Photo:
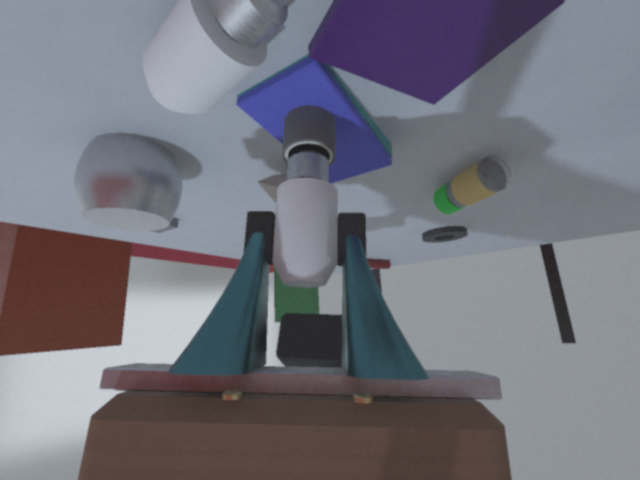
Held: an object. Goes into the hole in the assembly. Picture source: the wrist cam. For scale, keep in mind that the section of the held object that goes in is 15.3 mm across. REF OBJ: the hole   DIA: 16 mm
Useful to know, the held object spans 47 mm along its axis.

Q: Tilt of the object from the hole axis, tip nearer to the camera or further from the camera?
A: Nearer
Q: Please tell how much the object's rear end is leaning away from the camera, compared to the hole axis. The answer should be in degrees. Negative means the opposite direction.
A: 3
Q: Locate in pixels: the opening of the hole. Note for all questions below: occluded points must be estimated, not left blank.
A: [309, 156]
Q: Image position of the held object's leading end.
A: [308, 158]
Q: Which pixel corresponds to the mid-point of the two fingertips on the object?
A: [306, 216]
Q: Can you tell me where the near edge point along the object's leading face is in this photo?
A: [309, 150]
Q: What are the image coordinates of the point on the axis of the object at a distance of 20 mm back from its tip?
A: [307, 207]
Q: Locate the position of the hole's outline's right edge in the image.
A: [330, 157]
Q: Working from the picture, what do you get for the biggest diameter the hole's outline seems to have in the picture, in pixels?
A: 42
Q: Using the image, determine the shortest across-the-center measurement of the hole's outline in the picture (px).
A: 25
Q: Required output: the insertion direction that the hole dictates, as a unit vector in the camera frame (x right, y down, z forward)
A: [0.01, -0.94, 0.34]
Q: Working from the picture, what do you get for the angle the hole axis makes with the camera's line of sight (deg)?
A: 55
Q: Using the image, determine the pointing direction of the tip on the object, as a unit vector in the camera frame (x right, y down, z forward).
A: [0.02, -0.96, 0.29]
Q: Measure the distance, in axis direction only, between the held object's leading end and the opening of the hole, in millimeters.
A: 1.4
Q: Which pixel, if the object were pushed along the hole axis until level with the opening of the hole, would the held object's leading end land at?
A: [308, 155]
